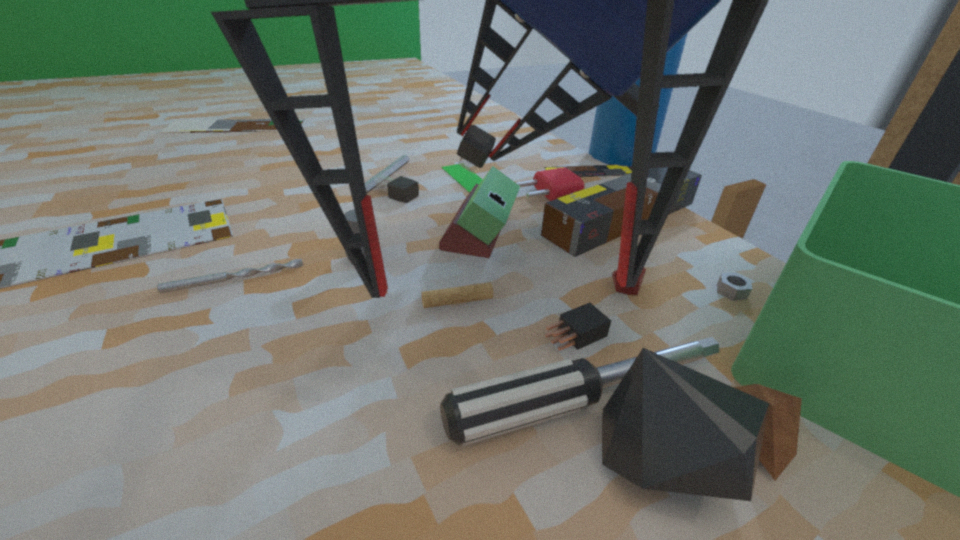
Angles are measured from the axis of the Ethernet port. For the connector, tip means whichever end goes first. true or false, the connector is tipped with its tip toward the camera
false
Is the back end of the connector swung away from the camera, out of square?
No
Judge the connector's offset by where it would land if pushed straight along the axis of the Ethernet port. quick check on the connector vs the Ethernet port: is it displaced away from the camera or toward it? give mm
away from the camera, 6 mm
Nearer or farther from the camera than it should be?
farther
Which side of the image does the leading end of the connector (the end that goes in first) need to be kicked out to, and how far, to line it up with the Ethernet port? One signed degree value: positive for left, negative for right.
4°
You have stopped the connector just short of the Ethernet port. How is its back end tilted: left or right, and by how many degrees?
Left, 4°
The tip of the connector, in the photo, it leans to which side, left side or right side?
right
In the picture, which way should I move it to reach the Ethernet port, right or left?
right
